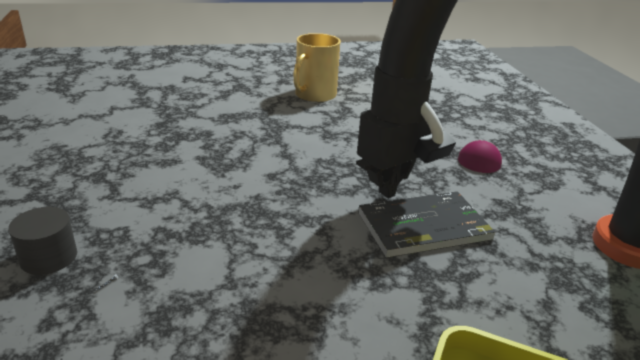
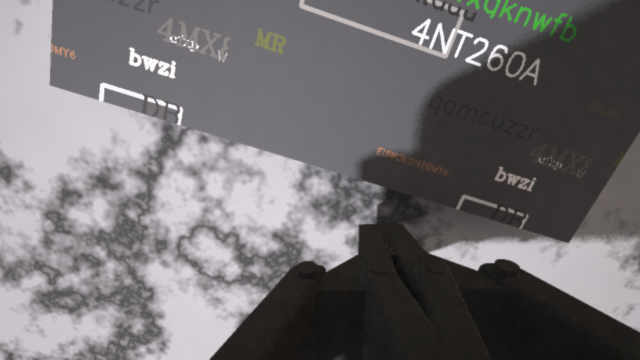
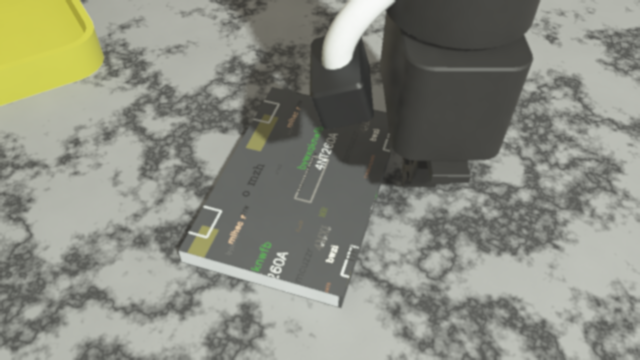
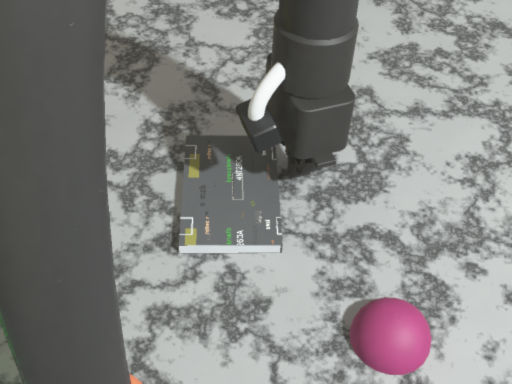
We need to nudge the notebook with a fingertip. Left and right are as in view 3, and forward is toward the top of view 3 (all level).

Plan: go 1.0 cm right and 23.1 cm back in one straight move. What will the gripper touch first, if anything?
The dome
